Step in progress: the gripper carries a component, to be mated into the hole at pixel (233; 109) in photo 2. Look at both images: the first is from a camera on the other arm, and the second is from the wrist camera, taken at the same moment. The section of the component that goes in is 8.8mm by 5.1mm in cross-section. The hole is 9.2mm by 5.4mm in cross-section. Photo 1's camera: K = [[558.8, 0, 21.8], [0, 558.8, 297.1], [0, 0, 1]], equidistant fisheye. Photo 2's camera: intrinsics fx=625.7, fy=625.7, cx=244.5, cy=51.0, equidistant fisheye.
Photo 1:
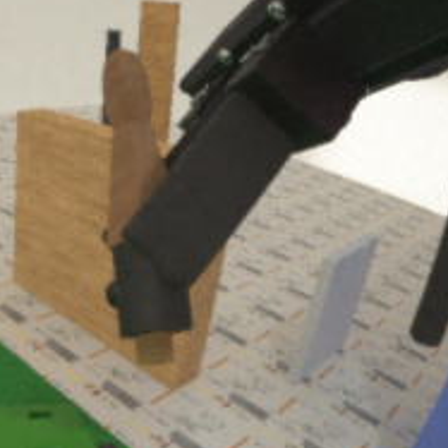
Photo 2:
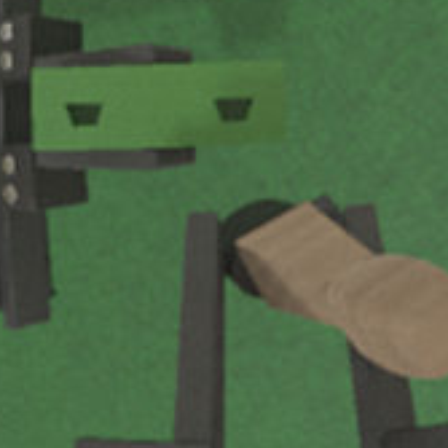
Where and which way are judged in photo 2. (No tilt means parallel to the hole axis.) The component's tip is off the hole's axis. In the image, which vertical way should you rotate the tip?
Up

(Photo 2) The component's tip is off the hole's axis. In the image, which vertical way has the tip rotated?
Down

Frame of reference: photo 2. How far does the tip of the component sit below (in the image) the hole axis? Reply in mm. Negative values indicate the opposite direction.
26.2

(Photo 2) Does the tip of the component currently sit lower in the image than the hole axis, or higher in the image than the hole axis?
Lower

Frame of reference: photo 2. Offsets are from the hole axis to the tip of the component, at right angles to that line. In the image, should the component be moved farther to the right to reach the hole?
No

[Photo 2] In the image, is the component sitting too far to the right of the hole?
Yes

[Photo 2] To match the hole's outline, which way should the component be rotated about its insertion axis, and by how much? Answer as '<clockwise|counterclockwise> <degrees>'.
clockwise 24.4

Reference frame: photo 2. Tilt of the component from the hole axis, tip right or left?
Left

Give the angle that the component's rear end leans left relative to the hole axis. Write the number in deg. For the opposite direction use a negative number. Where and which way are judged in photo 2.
-9.7
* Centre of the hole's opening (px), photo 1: [41, 414]
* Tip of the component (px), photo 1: [157, 363]
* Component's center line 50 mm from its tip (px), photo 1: [135, 154]
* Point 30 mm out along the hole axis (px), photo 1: [37, 276]
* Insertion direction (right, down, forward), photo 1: [0.03, 1.00, -0.01]
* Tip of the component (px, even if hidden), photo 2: [247, 232]
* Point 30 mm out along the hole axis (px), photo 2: [243, 106]
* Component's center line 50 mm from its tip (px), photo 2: [338, 281]
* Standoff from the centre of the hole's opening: 10.0 mm
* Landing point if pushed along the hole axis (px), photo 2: [244, 224]
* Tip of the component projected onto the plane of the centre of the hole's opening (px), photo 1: [158, 408]
